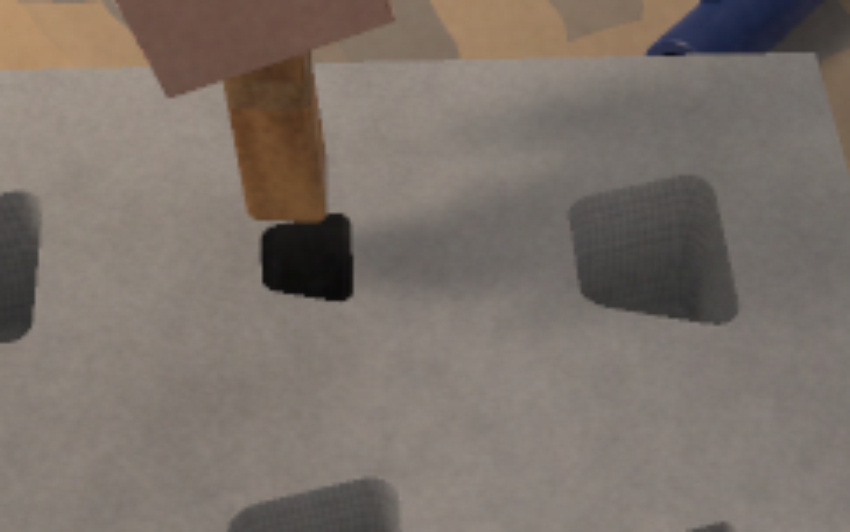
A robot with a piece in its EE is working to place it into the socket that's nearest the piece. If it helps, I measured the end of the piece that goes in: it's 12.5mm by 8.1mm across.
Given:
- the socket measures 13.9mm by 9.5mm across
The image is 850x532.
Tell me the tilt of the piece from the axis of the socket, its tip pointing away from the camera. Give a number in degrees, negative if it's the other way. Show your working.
Tip at (288, 194)
10 mm back along its center line: (273, 104)
If it were straight, that would be at (284, 113)
The difference has a component of 10.6 px farther from the camera
At about 6.4 px/mm, that's 10.6 / 6.4 = 1.7 mm
Its back end leans asin(1.7 / 10) = 10° that way, so its tip points closer to the camera
Answer: -10
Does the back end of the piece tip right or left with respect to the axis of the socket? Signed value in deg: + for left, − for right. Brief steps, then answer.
Tip at (288, 194)
10 mm back along its center line: (273, 104)
If it were straight, that would be at (284, 113)
The difference has a component of 11.6 px left
At about 10.32 px/mm, that's 11.6 / 10.32 = 1.1 mm
Its back end leans asin(1.1 / 10) = 6° that way, so its tip points right
Answer: 6
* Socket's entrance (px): (307, 257)
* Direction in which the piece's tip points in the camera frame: [0.11, 0.76, 0.64]
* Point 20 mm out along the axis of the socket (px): (301, 100)
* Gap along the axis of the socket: 9.6 mm
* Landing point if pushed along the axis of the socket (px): (291, 267)
